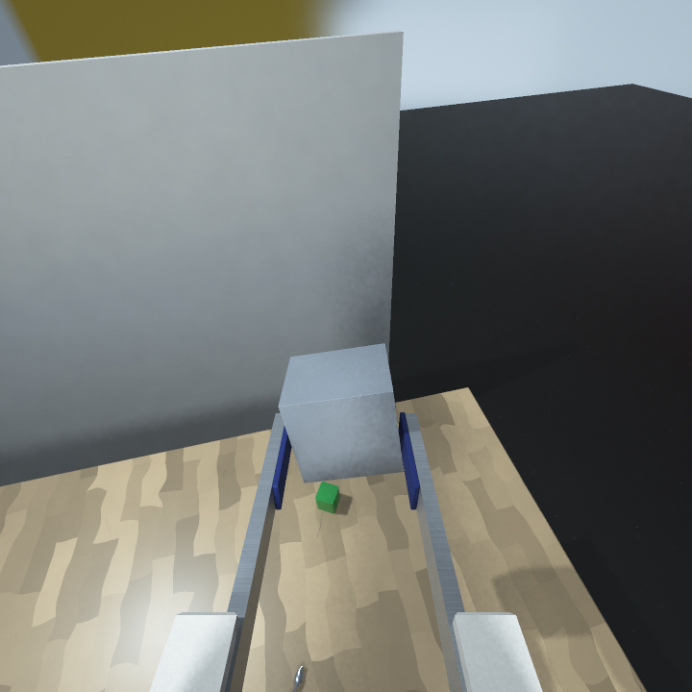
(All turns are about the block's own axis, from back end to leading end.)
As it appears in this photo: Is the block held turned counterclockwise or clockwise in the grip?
Counterclockwise
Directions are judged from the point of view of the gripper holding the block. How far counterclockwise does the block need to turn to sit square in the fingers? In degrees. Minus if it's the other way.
-10
